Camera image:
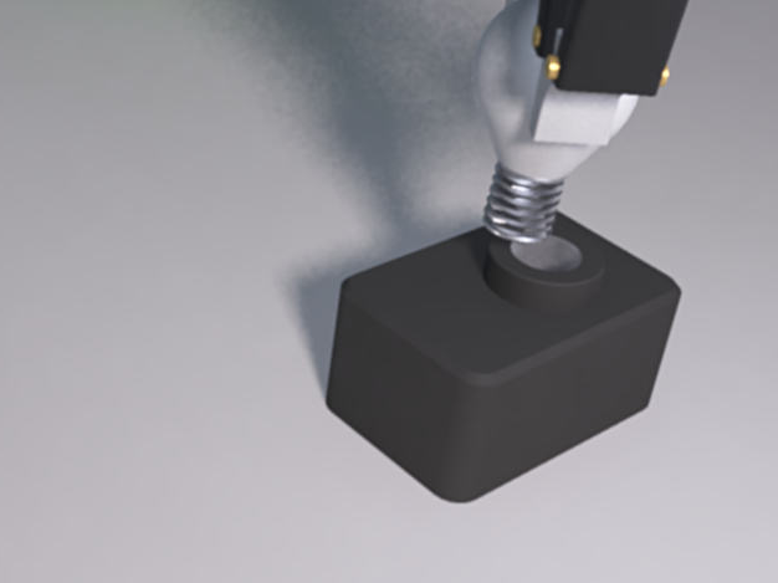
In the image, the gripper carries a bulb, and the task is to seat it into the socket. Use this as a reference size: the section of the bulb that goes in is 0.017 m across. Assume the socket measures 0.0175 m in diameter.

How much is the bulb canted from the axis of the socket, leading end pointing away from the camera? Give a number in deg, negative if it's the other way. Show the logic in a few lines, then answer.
Leading end at [515, 227]
20 mm back along its center line: [536, 150]
If it were straight, that would be at [531, 152]
The difference has a component of 2.3 px away from the camera
At about 1.93 px/mm, that's 2.3 / 1.93 = 1.2 mm
Its top leans asin(1.2 / 20) = 3° that way, so its leading end points toward the camera
Answer: -3

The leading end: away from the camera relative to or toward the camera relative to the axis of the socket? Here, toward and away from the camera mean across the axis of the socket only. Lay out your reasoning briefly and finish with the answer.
Leading end at [515, 227], socket at [546, 252]
Gap along the axis ≈ 9.1 mm
Pushed straight in, it lands at [508, 260]
Its miss has a component of 15.6 px toward the camera
Scale that way ≈ 2.07 px/mm
Offset = 15.6 / 2.07 = 7.5 mm
Answer: Toward

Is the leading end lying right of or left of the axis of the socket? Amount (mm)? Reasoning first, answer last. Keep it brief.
Leading end at [515, 227], socket at [546, 252]
Gap along the axis ≈ 9.1 mm
Pushed straight in, it lands at [508, 260]
Its miss has a component of 35.0 px left
Scale that way ≈ 4.18 px/mm
Offset = 35.0 / 4.18 = 8.4 mm
Answer: Left, 8.4 mm

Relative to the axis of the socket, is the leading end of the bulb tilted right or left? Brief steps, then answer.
Leading end at [515, 227]
20 mm back along its center line: [536, 150]
If it were straight, that would be at [531, 152]
The difference has a component of 3.9 px right
At about 4.41 px/mm, that's 3.9 / 4.41 = 0.9 mm
Its top leans asin(0.9 / 20) = 3° that way, so its leading end points left
Answer: Left
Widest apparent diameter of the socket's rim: 72 px
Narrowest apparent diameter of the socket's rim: 35 px
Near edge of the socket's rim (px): [543, 270]
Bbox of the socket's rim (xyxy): [511, 233, 582, 271]
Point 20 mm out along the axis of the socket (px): [563, 179]
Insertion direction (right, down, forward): [-0.11, 0.82, 0.56]
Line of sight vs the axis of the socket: 60 degrees
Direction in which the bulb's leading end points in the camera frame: [-0.16, 0.84, 0.51]
